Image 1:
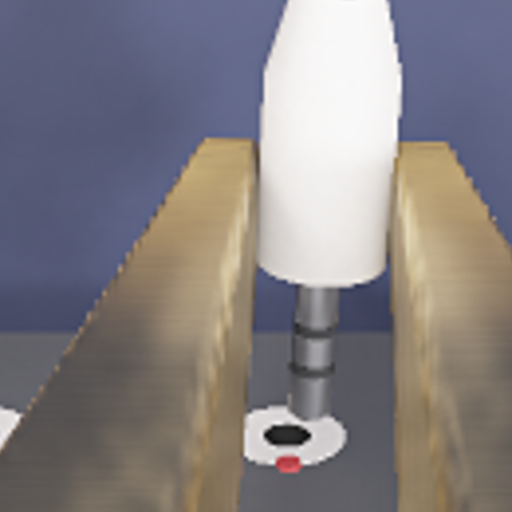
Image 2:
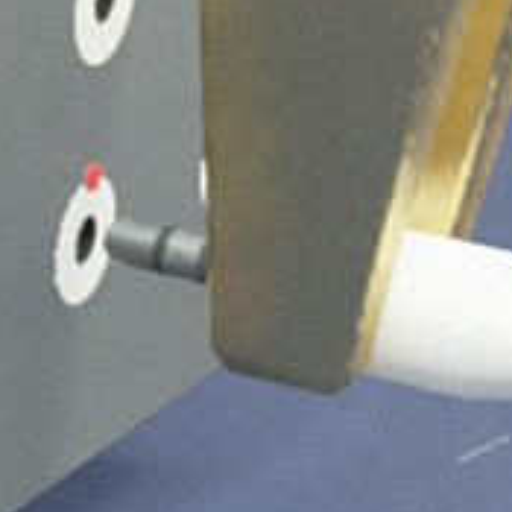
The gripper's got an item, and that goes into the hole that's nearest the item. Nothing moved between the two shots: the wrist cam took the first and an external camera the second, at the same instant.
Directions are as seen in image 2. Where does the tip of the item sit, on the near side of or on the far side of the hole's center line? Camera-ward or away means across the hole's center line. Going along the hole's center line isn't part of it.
near side

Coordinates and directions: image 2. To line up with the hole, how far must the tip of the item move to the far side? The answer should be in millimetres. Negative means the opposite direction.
+2.0

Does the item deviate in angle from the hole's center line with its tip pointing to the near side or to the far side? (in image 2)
far side

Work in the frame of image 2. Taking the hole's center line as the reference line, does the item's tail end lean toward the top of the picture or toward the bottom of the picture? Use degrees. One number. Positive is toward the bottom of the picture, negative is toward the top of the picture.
+1

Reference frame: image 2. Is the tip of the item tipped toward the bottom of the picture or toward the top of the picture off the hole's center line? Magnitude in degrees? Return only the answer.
1° up
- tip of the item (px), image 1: (308, 414)
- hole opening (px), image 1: (287, 435)
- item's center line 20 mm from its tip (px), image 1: (325, 186)
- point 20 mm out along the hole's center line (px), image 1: (289, 213)
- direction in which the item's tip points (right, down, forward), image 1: [-0.04, 0.94, 0.35]
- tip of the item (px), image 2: (110, 237)
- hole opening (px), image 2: (85, 240)
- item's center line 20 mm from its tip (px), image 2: (366, 297)
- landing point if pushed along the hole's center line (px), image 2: (76, 229)
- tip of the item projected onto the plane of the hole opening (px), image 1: (308, 443)

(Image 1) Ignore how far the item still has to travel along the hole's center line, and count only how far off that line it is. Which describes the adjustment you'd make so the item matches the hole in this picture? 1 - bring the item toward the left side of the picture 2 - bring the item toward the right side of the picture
1

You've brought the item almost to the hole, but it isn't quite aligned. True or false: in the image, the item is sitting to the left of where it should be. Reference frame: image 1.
False
